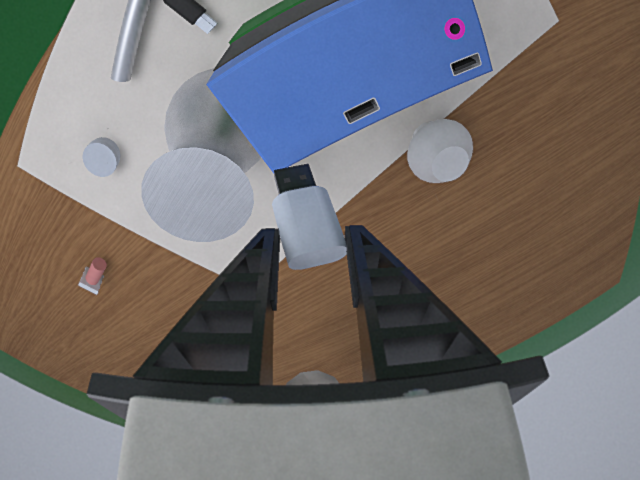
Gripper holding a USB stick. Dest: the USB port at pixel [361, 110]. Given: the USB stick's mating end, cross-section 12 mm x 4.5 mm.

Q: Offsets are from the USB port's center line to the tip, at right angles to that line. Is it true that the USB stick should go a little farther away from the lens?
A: No
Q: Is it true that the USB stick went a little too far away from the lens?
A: Yes
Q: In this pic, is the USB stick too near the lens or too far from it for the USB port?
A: Too far
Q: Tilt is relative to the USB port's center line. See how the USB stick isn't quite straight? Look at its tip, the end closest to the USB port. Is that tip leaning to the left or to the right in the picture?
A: Left
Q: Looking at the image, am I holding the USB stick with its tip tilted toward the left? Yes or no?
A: Yes
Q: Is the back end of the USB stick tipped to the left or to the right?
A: right
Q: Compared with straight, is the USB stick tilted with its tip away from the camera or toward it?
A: It's tilted with its tip toward the camera.
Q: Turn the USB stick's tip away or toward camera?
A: away
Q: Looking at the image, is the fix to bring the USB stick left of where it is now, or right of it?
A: The fix is to bring it right.
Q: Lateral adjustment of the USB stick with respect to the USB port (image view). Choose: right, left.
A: Right
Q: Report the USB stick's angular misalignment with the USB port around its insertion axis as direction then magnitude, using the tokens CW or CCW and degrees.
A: CW 27
